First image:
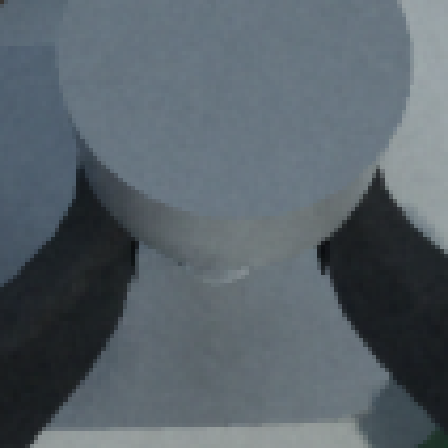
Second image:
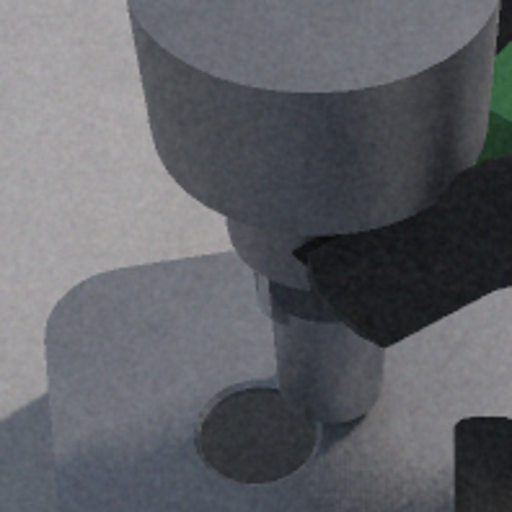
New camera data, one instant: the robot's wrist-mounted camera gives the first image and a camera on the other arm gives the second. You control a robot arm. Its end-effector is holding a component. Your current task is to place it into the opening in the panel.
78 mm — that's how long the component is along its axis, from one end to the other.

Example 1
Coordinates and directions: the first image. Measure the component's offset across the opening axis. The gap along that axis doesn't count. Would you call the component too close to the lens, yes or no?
Yes

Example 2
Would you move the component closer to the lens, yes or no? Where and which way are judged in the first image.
No
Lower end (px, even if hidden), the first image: (217, 242)
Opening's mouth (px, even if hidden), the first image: (185, 182)
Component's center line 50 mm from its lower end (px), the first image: (227, 140)
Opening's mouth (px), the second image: (258, 430)
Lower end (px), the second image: (331, 382)
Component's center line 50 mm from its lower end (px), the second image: (322, 152)
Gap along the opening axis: 1.5 mm
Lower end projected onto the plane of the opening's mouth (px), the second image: (331, 387)
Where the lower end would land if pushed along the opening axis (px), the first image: (217, 244)
